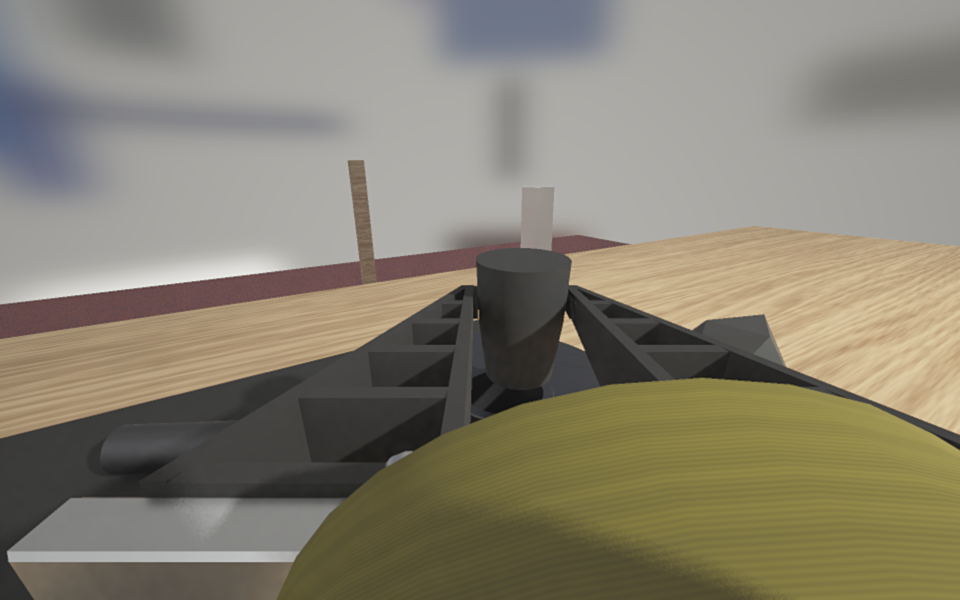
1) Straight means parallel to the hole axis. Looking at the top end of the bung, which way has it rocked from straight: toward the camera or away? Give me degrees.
Toward the camera, 2°
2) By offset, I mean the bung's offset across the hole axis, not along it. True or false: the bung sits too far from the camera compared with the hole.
False
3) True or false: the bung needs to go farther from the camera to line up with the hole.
True
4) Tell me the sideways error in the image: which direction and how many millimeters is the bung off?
Right, 4.6 mm
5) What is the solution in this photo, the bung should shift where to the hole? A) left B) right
A
